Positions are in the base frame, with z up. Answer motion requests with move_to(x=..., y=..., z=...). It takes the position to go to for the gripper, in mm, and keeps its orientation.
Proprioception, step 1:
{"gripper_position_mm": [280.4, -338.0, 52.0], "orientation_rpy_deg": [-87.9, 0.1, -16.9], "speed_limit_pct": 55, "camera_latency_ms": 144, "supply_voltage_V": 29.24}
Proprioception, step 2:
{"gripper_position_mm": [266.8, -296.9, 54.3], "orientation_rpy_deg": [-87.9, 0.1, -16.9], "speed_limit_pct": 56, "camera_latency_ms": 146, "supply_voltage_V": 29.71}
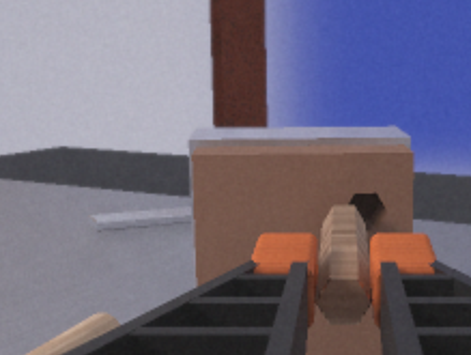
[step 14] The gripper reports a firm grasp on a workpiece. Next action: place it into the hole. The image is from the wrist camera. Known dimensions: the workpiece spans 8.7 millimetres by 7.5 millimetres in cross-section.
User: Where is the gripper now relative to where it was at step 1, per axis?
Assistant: [-13.6, 41.1, 2.3]
